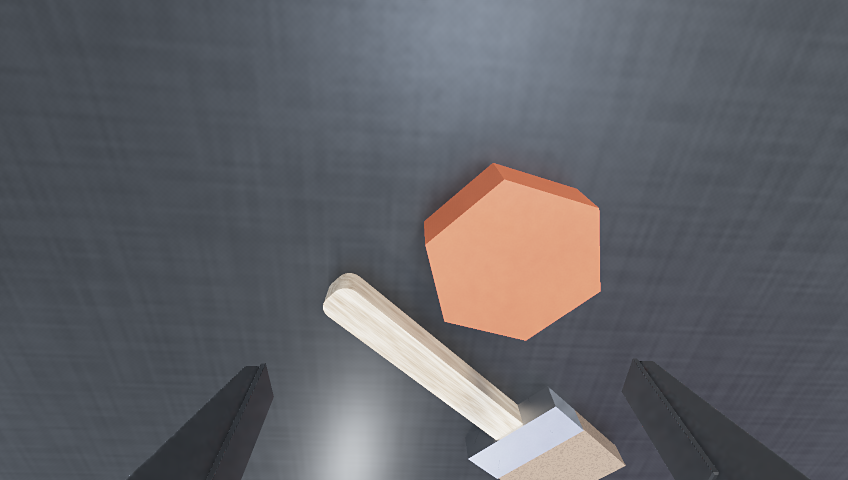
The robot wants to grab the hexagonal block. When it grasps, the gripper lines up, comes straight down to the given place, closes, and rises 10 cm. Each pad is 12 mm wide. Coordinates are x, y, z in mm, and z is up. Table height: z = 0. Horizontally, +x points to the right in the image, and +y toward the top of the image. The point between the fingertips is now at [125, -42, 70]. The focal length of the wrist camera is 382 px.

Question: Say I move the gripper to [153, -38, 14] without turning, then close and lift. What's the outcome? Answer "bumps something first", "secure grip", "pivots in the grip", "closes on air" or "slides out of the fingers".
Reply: secure grip

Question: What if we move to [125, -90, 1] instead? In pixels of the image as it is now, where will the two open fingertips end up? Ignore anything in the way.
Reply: [335, 341] and [533, 339]

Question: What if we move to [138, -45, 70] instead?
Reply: [320, 386] and [669, 381]
